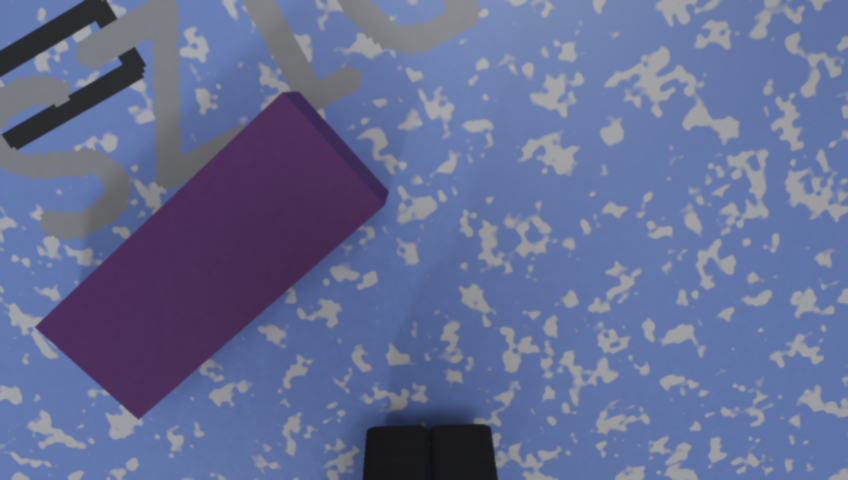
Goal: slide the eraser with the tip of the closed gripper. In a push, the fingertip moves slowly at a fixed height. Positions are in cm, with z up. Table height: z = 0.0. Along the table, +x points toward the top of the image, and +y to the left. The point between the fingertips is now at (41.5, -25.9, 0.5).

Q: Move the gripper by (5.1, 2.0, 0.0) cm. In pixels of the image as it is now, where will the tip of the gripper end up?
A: (294, 157)

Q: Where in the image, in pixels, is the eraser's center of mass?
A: (218, 256)

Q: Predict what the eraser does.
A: It slides, and turns counterclockwise by about 45° (seen from above).

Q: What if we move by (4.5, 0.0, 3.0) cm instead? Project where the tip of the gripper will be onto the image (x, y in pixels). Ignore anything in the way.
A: (435, 250)
